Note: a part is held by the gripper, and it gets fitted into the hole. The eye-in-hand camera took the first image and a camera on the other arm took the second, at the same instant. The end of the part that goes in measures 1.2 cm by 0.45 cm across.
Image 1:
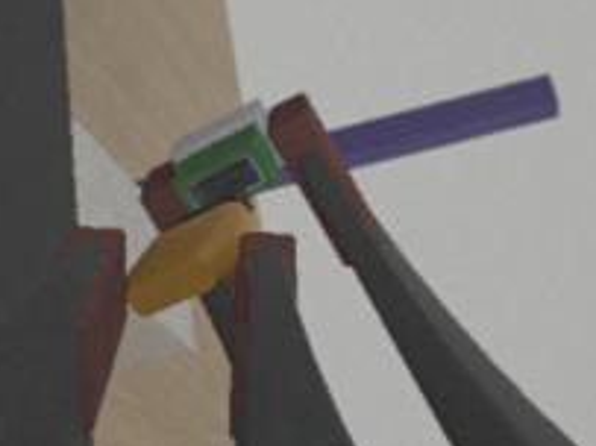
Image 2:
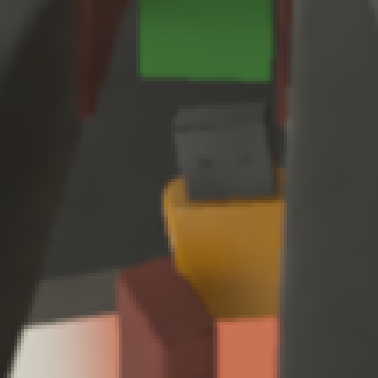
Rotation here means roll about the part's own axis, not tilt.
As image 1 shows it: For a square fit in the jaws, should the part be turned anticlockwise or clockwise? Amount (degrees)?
Clockwise, 30.1°
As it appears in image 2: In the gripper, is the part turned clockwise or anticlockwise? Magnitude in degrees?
Clockwise, 30.1°
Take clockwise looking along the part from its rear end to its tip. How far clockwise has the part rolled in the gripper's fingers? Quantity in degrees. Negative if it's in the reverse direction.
-30.1
